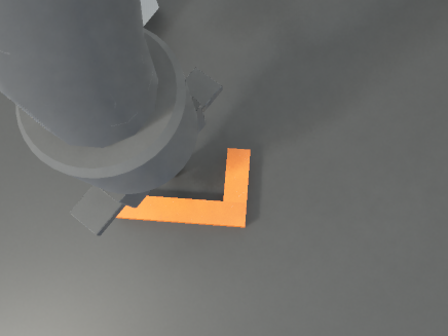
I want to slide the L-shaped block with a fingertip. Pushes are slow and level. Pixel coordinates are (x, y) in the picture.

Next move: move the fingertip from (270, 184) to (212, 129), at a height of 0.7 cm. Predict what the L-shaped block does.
It slides, and turns counterclockwise by about 35° (seen from above).
